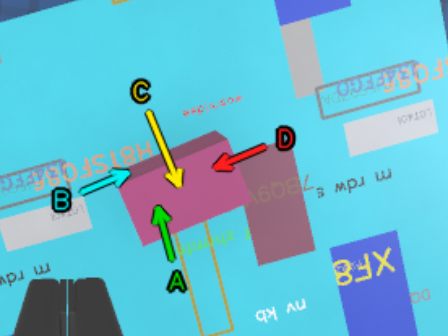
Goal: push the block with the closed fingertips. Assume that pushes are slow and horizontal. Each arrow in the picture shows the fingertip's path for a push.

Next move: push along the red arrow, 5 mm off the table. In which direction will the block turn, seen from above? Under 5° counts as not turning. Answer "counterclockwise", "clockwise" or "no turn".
no turn
